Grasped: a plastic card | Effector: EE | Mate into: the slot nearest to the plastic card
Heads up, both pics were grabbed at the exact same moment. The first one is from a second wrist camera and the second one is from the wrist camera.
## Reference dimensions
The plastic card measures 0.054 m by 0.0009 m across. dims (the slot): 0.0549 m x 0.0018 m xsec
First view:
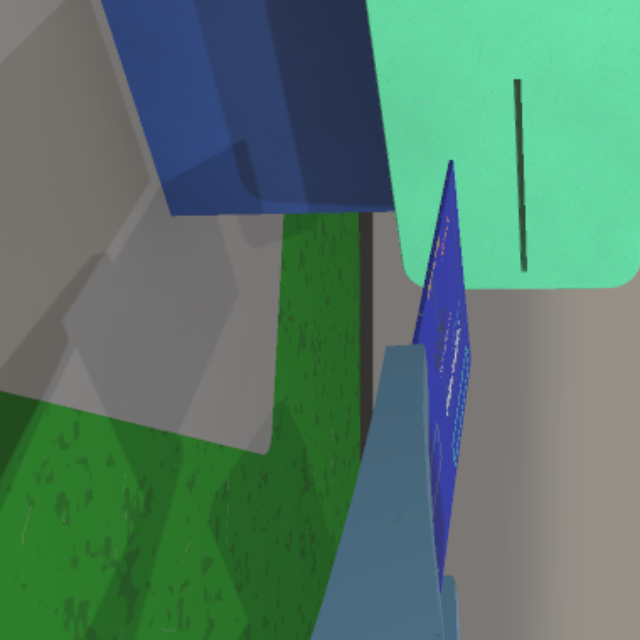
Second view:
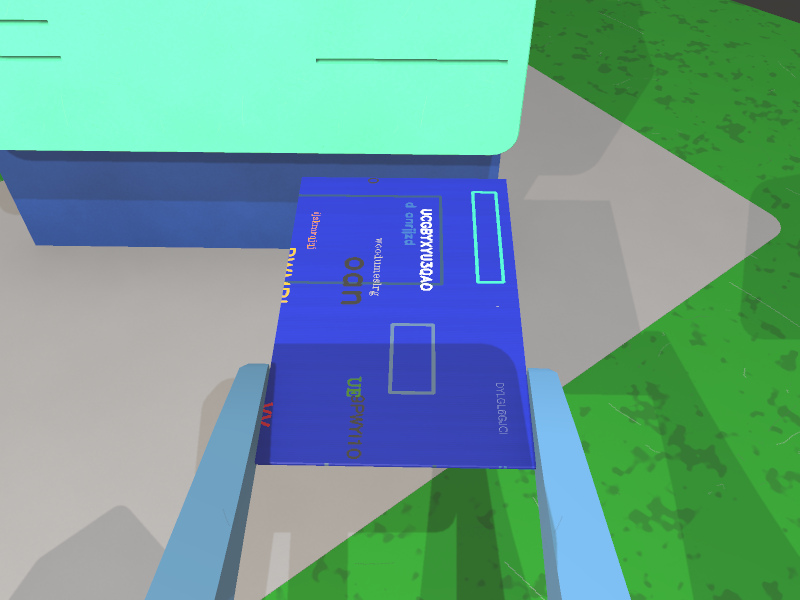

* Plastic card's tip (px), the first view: (461, 268)
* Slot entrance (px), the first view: (520, 183)
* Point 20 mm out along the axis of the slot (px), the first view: (516, 227)
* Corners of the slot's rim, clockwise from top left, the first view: (513, 81), (520, 81), (527, 270), (520, 270)
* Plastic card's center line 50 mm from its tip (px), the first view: (436, 426)
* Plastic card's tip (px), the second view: (403, 178)
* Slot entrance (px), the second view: (411, 61)
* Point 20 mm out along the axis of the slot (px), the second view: (410, 102)
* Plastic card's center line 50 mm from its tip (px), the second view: (399, 323)
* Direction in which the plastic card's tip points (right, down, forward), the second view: [0.02, -0.74, 0.67]
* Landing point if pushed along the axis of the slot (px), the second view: (406, 96)
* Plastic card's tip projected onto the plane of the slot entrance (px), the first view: (475, 179)
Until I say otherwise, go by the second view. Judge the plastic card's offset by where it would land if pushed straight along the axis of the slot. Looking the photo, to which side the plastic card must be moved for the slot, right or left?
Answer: Right
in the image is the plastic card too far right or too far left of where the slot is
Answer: too far left
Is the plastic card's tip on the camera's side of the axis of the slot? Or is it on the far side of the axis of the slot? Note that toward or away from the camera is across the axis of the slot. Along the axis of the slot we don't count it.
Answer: Far side
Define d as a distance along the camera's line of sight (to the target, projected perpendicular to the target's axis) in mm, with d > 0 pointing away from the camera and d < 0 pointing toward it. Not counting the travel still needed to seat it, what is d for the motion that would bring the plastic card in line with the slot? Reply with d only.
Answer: -11
